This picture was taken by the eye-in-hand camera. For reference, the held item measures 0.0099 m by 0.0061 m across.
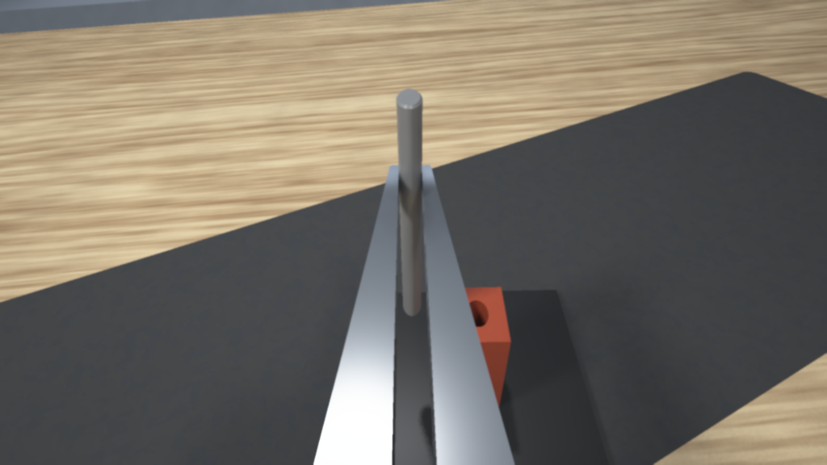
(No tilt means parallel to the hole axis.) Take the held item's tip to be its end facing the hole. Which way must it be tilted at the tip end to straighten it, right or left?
right
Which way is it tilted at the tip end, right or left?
left
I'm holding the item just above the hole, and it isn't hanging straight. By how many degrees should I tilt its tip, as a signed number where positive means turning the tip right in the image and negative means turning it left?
2.0°
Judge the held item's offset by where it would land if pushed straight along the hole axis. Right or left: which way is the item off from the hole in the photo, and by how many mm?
Left, 22.0 mm
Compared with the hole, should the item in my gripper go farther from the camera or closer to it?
It should go closer to the camera.
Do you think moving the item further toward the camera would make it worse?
No
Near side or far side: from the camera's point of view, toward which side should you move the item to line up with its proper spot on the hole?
Near side
